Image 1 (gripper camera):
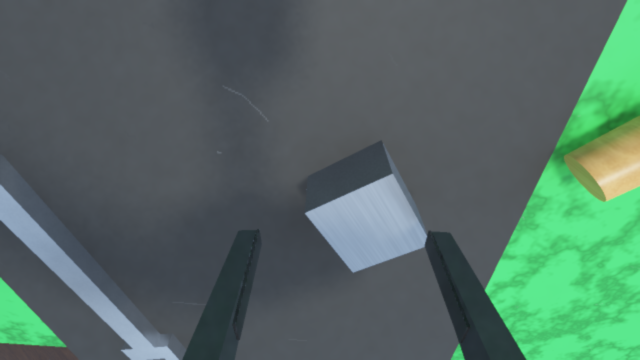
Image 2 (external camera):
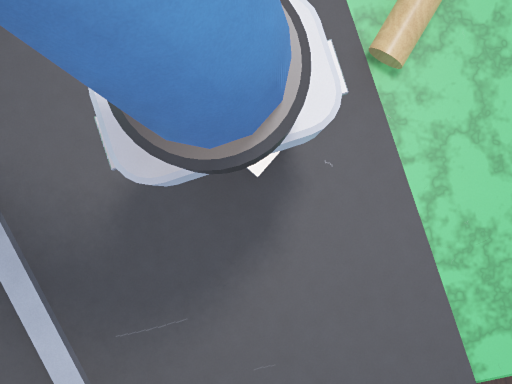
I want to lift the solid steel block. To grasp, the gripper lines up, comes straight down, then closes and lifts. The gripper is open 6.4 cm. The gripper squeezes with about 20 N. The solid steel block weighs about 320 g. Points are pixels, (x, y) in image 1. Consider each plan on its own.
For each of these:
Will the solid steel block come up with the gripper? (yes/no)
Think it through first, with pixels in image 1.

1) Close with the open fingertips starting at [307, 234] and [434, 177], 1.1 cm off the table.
Way in: clear.
The fingers overlap it by 1.5 cm from their tips.
Width at the pads: 3.6 cm
Once gripped, the pads press on it head-on.
Weight: about 320 g
Center of mass: [366, 208], 0.1 cm horizontally from the middle of where it's gripped
The pads can hold that.
Answer: yes

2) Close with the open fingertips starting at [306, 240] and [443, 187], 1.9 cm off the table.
Way in: clear.
The fingers overlap it by 0.8 cm from their tips.
Width at the pads: 3.6 cm
Once gripped, the pads press on it head-on.
Weight: about 320 g
Center of mass: [366, 208], 0.0 cm horizontally from the middle of where it's gripped
The pads can hold that.
Answer: yes

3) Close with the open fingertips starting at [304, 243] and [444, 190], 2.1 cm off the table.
Way in: clear.
The fingers overlap it by 0.5 cm from their tips.
Width at the pads: 3.7 cm
Once gripped, the pads press on it head-on.
Weight: about 320 g
Center of mass: [366, 208], 0.0 cm horizontally from the middle of where it's gripped
The pads can hold that.
Answer: yes
